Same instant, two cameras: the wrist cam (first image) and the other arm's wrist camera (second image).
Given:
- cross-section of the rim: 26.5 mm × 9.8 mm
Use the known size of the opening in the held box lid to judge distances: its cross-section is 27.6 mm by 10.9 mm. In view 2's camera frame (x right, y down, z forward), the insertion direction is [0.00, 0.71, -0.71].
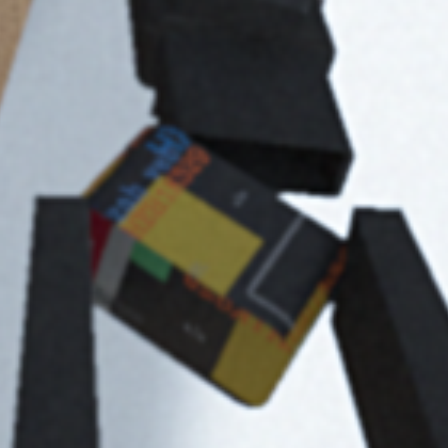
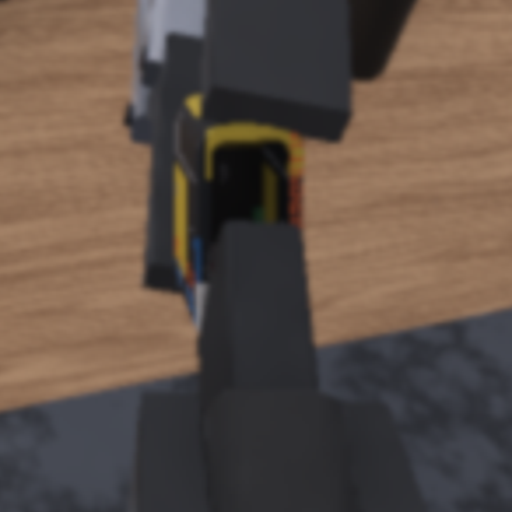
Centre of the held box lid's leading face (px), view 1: (234, 213)
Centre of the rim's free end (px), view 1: (260, 165)
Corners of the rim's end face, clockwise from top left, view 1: (175, 128), (359, 149), (340, 201), (161, 181)
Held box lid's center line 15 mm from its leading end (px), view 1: (180, 284)
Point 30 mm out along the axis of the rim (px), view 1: (299, 334)
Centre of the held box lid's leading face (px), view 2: (250, 238)
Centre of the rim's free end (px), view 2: (247, 288)
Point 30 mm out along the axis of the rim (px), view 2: (235, 113)
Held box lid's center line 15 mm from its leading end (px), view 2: (230, 205)
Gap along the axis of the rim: 12.6 mm
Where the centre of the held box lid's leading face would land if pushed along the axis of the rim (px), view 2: (255, 316)
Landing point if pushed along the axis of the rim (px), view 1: (222, 150)
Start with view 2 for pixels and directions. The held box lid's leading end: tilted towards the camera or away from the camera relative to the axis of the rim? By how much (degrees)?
Towards, 33.0°
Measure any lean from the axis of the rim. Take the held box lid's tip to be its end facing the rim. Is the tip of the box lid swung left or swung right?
It's swung right.
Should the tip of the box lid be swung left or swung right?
It should be swung left.
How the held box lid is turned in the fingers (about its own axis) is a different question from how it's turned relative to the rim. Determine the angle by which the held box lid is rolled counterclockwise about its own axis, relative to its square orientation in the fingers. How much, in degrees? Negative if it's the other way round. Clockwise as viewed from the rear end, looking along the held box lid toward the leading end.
-9.9
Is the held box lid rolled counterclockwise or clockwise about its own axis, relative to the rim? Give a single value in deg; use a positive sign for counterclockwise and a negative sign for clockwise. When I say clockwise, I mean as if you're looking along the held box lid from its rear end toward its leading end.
-4.2
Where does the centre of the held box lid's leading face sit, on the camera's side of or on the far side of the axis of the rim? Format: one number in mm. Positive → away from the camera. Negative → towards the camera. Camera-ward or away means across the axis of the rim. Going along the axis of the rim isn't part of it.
6.2
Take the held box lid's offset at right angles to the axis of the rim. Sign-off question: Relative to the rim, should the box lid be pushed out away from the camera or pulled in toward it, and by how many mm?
In toward the camera, 6.2 mm
